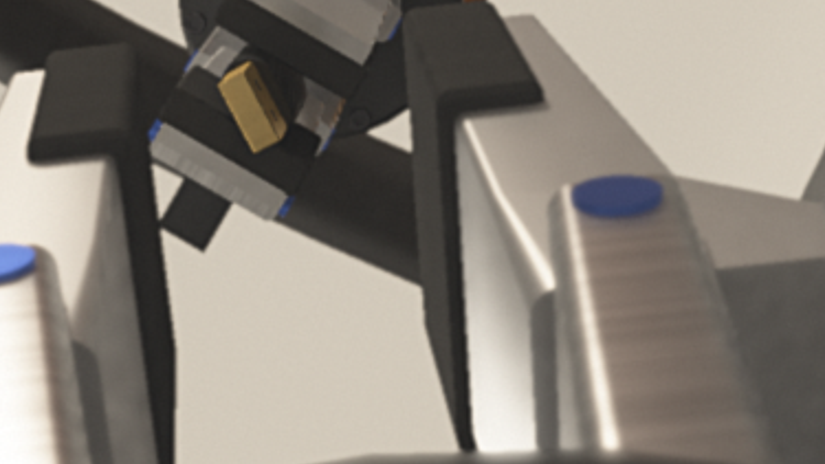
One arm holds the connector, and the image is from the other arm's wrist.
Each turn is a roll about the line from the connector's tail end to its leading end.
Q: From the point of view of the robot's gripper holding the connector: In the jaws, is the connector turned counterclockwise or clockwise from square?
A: counterclockwise

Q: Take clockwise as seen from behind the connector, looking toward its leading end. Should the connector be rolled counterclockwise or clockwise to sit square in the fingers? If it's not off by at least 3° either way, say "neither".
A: clockwise

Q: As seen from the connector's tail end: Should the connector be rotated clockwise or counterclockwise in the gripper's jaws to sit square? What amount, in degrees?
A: clockwise, 32°

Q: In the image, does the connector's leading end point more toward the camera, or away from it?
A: toward

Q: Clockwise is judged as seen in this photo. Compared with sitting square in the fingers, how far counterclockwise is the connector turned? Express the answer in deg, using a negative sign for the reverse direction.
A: -32
